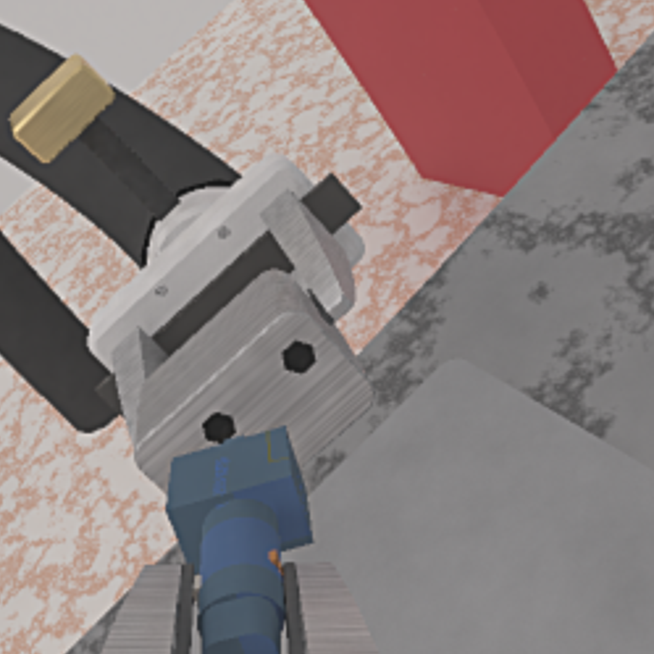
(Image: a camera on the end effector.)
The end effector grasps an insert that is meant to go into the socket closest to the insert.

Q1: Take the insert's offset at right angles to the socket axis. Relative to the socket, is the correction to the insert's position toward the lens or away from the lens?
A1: Away from the lens
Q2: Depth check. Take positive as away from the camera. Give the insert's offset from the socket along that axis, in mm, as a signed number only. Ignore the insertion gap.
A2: -5
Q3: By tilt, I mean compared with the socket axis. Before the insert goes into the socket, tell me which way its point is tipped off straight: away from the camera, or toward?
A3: Toward
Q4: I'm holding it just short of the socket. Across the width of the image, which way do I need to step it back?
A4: To the left.
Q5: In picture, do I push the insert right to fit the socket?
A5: No
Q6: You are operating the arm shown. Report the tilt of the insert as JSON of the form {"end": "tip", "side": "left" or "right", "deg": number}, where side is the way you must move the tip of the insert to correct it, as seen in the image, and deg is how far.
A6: {"end": "tip", "side": "left", "deg": 4}
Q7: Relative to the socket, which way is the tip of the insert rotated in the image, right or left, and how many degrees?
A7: Right, 4 degrees
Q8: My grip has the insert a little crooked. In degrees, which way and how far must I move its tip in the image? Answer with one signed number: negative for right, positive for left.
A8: 4°
